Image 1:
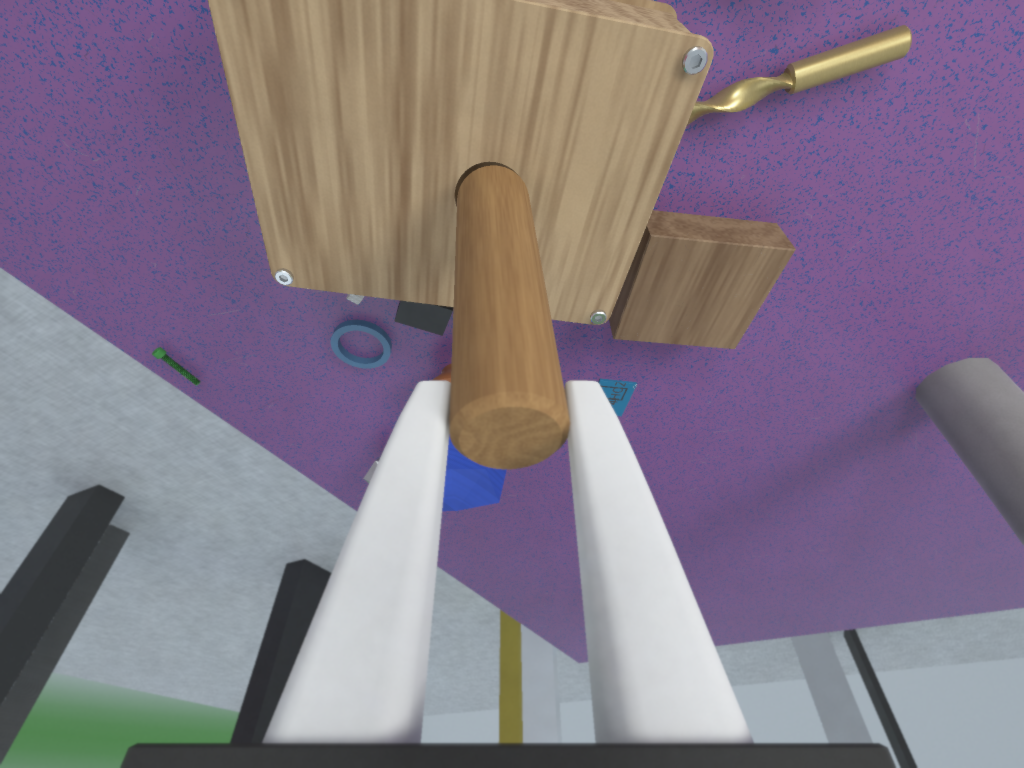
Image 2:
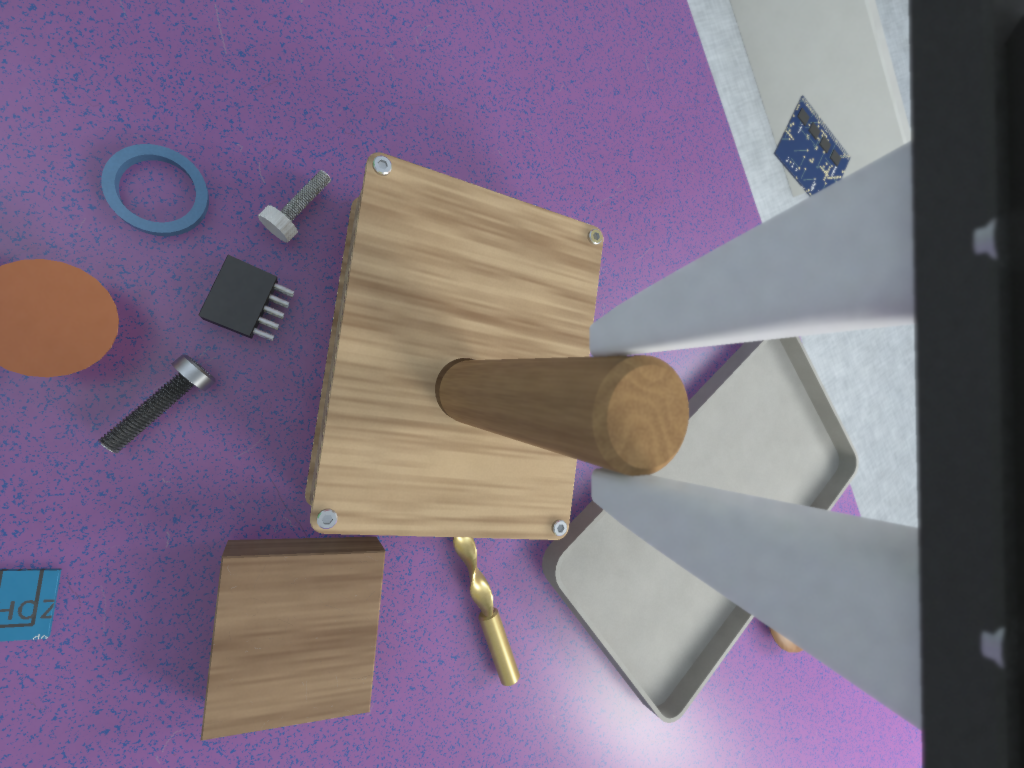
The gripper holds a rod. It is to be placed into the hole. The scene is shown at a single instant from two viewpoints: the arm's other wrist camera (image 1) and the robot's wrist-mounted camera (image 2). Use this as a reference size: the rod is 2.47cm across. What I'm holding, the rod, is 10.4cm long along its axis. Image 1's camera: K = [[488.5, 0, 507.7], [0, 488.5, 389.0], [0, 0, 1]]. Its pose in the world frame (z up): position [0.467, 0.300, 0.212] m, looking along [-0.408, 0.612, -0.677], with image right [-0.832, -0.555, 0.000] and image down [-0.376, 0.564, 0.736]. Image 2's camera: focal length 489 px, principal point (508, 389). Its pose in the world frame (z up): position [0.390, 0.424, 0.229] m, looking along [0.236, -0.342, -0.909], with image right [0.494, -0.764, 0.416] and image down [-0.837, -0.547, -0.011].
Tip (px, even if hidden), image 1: (493, 199)
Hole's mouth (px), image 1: (490, 198)
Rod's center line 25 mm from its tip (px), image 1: (495, 236)
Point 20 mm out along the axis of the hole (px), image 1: (489, 227)
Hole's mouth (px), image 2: (465, 389)
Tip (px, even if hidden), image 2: (468, 391)
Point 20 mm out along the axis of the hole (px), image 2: (484, 388)
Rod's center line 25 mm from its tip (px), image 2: (493, 395)
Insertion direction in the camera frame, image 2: [-0.42, 0.01, 0.91]
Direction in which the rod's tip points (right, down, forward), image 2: [-0.42, -0.04, 0.91]
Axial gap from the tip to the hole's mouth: 1.7 mm
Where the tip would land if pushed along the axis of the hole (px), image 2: (466, 391)
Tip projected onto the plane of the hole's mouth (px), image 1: (493, 197)

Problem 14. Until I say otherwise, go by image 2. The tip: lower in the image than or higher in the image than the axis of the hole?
Lower

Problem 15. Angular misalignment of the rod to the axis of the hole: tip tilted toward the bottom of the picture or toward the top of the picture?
Up

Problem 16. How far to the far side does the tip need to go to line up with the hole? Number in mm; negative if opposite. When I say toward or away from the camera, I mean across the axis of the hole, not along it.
-0.5

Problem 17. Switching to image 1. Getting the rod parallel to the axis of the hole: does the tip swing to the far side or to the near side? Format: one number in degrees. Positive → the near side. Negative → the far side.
1
